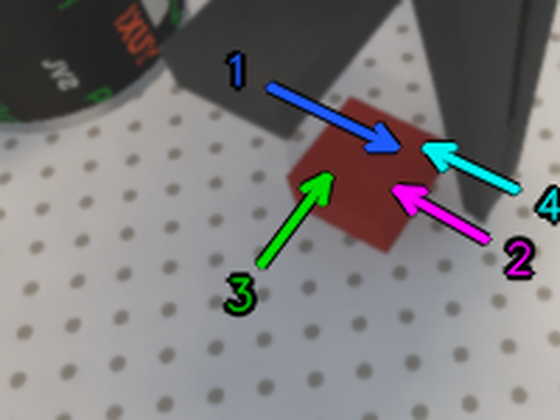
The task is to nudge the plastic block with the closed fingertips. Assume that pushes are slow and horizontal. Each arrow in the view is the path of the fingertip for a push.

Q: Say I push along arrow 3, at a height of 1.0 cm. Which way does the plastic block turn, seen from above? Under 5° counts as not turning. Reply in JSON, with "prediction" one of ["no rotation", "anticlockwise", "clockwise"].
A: {"prediction": "clockwise"}
